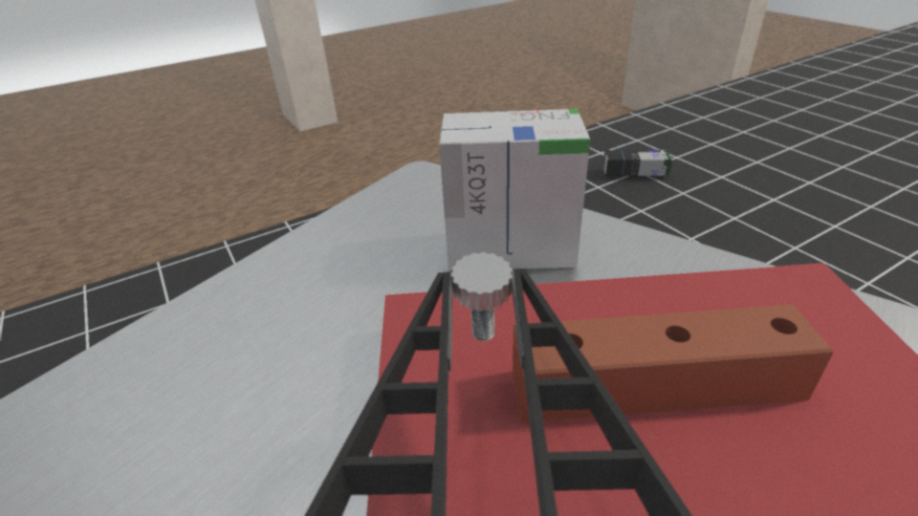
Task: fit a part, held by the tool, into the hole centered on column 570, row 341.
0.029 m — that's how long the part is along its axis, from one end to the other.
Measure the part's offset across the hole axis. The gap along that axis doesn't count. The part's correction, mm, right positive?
30.1 mm

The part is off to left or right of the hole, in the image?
Left

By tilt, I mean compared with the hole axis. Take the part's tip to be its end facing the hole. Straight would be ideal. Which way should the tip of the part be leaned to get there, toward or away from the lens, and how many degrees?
Toward the lens, 5°

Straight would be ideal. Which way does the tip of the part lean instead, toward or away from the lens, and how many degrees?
Away from the lens, 5°
